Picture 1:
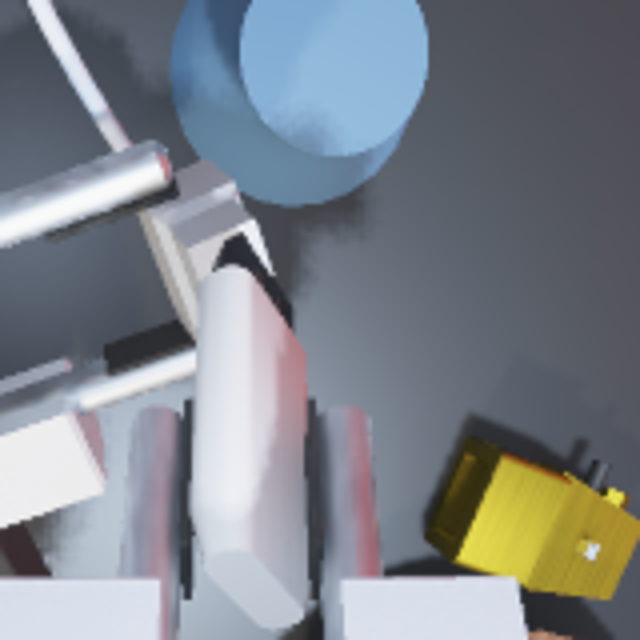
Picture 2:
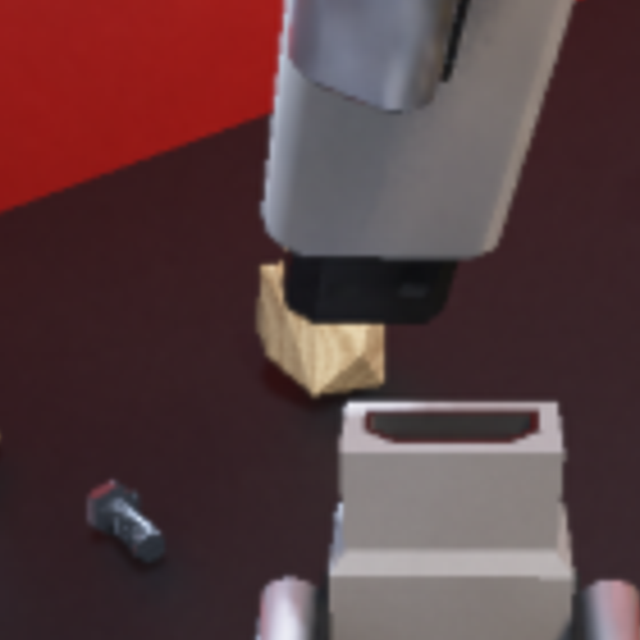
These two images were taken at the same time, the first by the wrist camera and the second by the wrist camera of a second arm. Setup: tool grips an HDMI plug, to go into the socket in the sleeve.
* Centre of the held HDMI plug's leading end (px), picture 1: [253, 275]
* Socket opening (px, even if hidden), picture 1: [243, 295]
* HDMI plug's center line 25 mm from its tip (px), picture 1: [254, 411]
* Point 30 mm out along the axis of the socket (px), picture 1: [321, 381]
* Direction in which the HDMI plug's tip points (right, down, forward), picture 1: [0.00, -0.77, 0.64]
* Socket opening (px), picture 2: [451, 426]
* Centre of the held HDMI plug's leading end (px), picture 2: [365, 306]
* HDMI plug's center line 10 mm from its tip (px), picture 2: [384, 216]
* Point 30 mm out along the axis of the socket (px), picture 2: [453, 72]
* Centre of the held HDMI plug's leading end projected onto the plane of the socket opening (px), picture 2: [369, 425]
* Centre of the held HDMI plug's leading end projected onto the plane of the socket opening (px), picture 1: [227, 248]
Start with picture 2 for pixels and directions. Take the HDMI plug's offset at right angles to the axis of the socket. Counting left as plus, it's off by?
7.5 mm
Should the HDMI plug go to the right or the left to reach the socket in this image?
The right
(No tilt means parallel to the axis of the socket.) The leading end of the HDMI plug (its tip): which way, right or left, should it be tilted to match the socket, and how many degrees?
Right, 11.0°
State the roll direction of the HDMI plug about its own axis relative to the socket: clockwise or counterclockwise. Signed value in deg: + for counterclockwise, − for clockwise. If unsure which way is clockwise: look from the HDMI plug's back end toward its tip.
13.6
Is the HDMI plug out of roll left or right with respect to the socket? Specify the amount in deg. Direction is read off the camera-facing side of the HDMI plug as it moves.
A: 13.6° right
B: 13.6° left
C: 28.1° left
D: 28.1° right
A
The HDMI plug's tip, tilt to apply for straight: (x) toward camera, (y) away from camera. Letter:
x
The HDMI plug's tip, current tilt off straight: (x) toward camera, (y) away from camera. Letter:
y
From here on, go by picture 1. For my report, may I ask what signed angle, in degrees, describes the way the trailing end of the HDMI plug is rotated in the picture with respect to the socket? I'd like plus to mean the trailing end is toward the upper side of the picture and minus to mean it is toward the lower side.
-18.5°
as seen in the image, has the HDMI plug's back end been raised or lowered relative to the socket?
it's been lowered.
